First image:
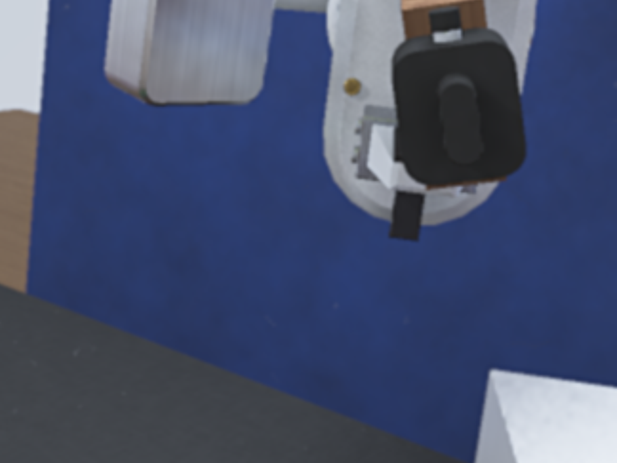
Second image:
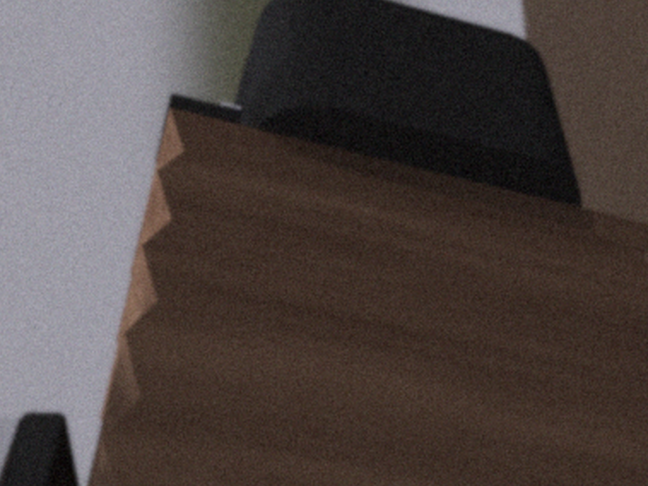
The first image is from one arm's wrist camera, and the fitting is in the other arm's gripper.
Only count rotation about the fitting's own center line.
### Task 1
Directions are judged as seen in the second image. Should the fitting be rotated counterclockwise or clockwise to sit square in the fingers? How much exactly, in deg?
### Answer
Counterclockwise, 15 deg

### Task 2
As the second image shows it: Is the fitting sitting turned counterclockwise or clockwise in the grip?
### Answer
Clockwise

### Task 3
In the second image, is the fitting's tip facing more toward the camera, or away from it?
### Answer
Away
